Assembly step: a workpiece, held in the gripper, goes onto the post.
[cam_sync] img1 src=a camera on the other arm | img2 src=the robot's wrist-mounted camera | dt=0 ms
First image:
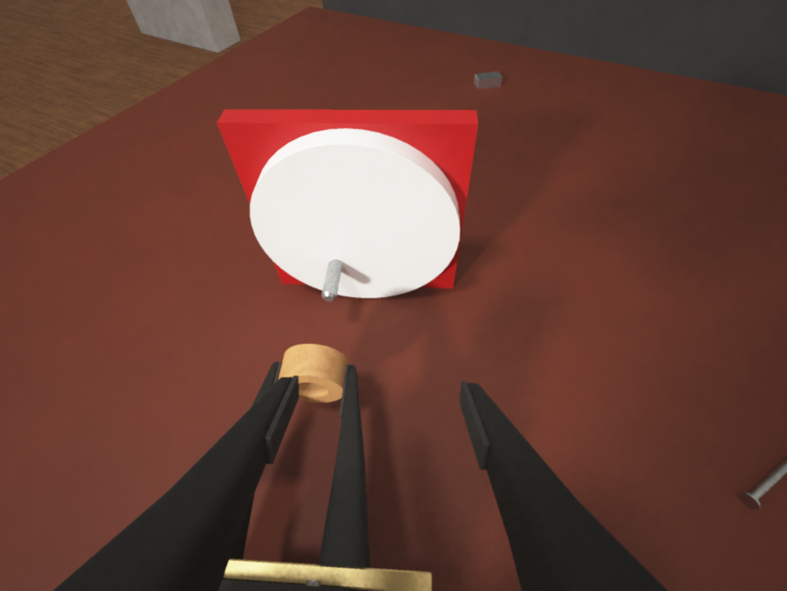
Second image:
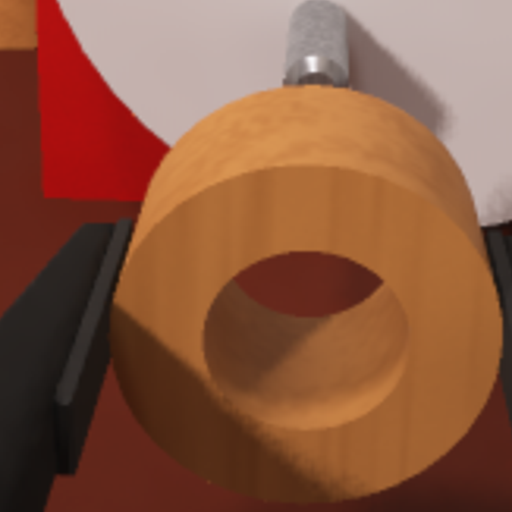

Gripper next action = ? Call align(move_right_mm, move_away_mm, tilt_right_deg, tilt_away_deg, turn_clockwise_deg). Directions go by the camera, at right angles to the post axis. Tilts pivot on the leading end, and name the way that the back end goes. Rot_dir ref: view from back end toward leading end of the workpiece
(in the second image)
align(0.1, 0.9, 0, 0, 0)
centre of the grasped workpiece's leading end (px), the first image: (316, 359)
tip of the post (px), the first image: (328, 298)
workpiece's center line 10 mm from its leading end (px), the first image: (313, 377)
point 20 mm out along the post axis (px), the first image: (323, 329)
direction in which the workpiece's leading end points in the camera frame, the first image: [0.05, -0.80, 0.60]
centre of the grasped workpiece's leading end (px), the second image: (309, 240)
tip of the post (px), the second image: (315, 91)
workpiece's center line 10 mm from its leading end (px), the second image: (307, 299)
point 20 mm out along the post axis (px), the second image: (313, 162)
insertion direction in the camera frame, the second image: [-0.01, -0.30, 0.95]
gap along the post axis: 38.5 mm
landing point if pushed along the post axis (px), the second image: (315, 84)
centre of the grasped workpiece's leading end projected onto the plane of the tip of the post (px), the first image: (328, 297)
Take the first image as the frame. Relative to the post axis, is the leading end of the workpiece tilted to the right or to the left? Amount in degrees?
0°
